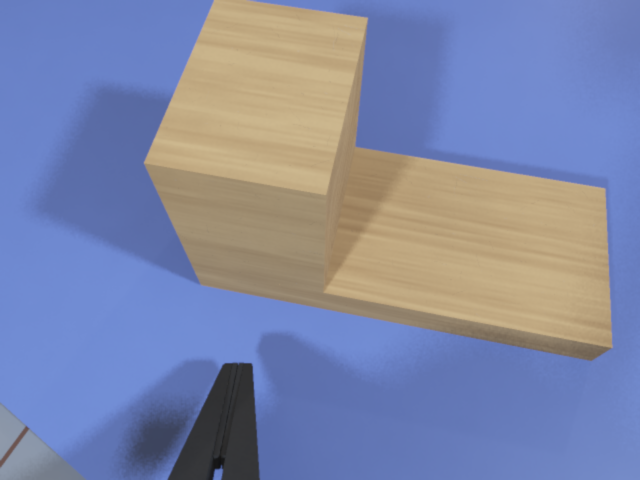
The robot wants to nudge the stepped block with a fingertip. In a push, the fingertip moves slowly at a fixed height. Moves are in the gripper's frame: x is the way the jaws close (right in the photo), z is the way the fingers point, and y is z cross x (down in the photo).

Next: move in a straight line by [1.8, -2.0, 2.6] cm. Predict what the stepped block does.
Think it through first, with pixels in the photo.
The push goes from [238, 367] to [307, 257].
In the photo, it goes mostly up.
The center of mass is at [335, 192]. Projected to the push's height, it's at [334, 211].
The push's line passes through the center of mass.
Pushing up, through the center of mass, slides it with almost no turn.
Answer: It slides along with almost no turn.
